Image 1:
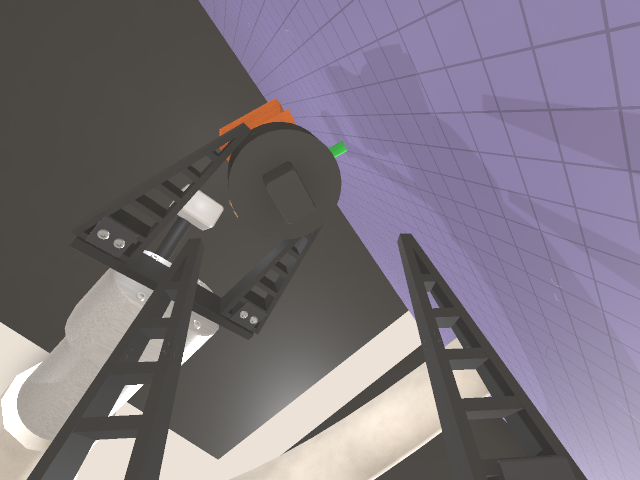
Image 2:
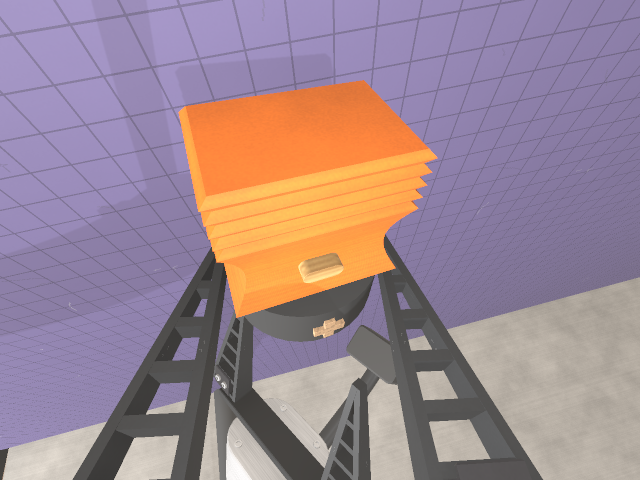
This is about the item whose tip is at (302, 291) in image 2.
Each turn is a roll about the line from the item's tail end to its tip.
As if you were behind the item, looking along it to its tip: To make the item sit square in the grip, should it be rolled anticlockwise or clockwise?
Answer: clockwise
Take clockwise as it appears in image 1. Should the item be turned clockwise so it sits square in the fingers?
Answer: no
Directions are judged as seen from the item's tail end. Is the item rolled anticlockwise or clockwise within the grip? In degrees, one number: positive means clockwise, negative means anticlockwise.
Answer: -18
